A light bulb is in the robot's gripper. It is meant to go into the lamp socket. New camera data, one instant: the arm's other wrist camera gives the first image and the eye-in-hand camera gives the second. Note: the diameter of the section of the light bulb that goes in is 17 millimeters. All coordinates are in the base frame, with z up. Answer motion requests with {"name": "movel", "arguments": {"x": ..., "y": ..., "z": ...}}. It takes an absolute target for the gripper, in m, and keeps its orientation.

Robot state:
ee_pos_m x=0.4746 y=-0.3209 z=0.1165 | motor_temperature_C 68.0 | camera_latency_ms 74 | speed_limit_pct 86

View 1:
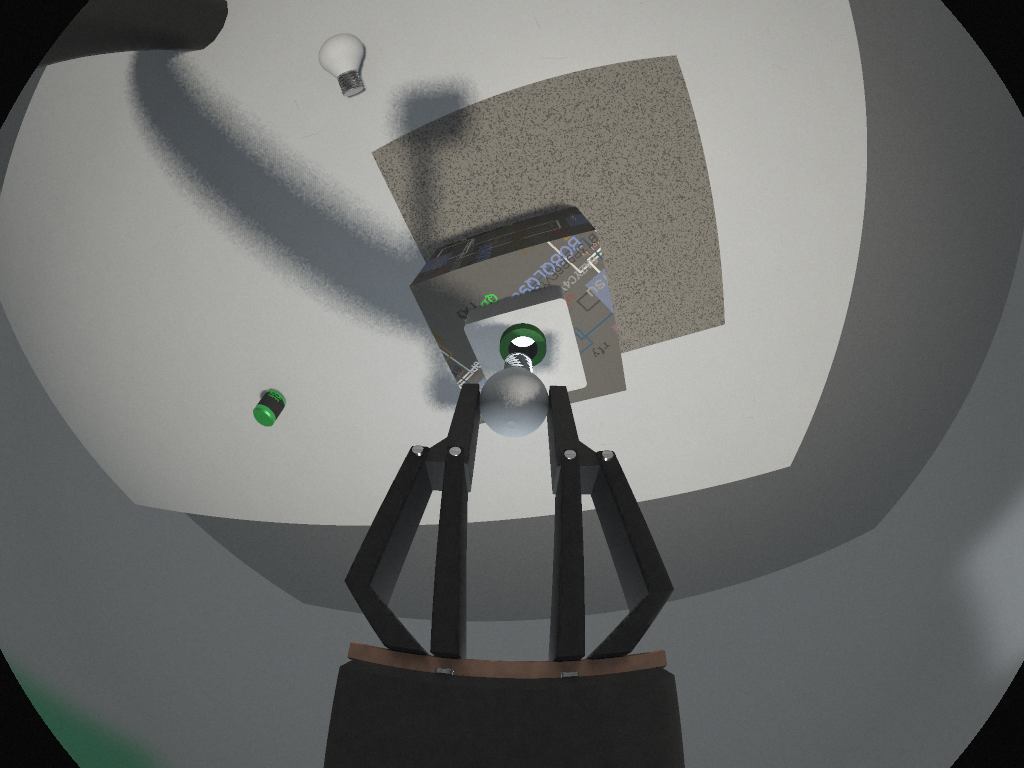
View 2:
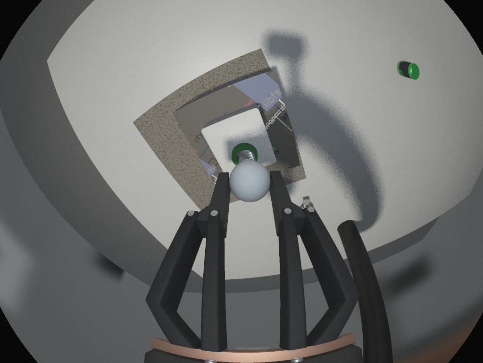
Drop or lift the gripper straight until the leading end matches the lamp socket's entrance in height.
{"name": "movel", "arguments": {"x": 0.4746, "y": -0.3209, "z": 0.1084}}
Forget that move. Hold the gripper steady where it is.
{"name": "movel", "arguments": {"x": 0.4746, "y": -0.3209, "z": 0.1165}}
